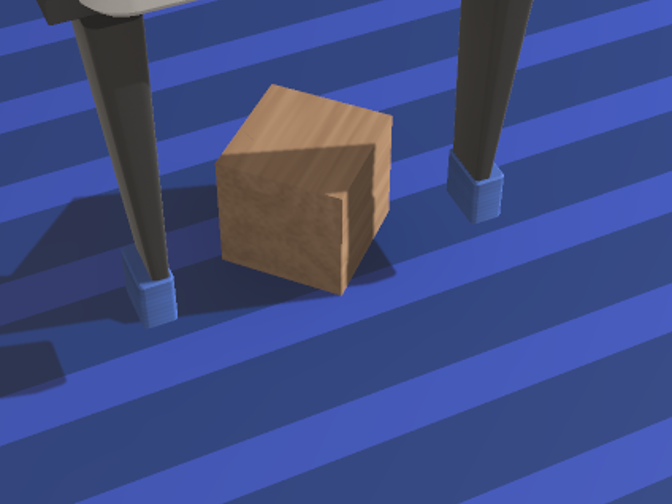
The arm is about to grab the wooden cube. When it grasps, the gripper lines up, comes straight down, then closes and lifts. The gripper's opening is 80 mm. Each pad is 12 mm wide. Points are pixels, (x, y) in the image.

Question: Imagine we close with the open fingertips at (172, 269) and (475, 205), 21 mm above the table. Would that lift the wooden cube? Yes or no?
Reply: No
